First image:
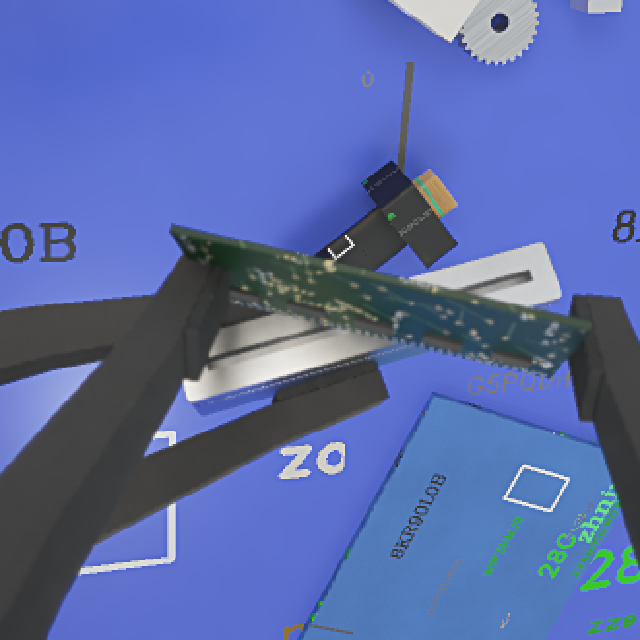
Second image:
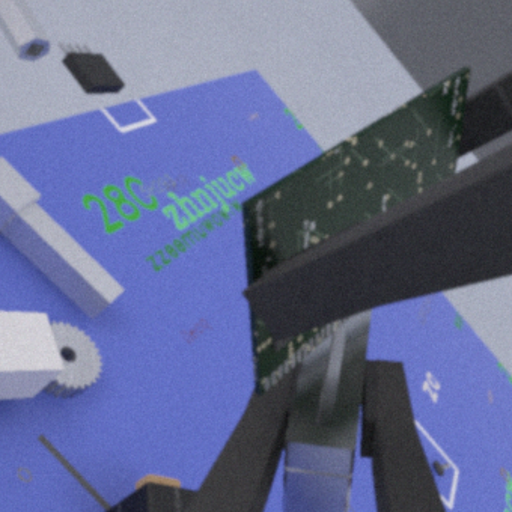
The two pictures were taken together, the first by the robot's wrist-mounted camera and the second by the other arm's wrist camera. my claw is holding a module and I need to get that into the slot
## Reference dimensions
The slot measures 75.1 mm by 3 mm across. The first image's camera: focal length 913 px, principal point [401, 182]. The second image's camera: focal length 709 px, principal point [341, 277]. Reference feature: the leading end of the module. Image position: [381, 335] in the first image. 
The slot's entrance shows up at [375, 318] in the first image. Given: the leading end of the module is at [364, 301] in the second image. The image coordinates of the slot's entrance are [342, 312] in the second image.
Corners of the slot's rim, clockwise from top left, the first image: [206, 357], [528, 269], [532, 281], [209, 371]
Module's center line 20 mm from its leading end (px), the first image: [379, 312]
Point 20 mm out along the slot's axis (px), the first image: [382, 294]
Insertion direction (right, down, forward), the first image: [-0.10, 0.37, 0.92]
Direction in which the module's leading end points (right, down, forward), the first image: [0.00, 0.38, 0.93]
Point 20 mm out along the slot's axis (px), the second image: [349, 239]
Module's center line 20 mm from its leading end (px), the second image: [368, 230]
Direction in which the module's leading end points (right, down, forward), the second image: [-0.03, 0.78, 0.62]
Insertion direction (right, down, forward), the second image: [-0.07, 0.83, 0.55]
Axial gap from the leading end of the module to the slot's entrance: 0.4 cm
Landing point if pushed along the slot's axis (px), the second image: [362, 315]
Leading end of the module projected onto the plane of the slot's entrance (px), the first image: [379, 339]
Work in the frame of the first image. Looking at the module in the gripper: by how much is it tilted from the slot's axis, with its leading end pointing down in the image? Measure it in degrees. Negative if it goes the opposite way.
0
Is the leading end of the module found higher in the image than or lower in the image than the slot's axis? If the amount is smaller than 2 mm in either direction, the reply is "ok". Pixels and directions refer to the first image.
Lower
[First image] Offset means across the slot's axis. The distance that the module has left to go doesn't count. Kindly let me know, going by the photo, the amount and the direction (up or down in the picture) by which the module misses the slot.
Down, 5 mm
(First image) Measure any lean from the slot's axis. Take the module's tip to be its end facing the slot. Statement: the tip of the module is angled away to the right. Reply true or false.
true
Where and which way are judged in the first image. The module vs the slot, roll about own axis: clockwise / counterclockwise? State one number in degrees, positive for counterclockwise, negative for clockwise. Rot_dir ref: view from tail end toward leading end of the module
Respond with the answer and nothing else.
-31
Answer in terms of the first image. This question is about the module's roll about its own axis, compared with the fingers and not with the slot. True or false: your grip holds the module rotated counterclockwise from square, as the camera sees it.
False
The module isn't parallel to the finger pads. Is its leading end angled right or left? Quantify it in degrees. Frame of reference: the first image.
1° right
